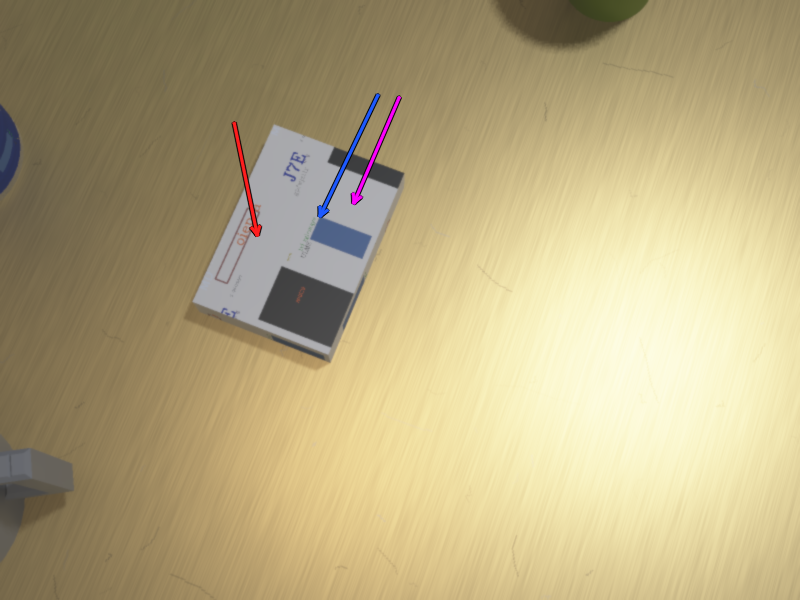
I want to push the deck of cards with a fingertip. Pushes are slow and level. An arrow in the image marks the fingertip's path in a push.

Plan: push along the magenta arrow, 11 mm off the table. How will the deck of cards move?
It slides, and turns clockwise by about 10° (seen from above).

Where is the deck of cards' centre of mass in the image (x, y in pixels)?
(302, 242)
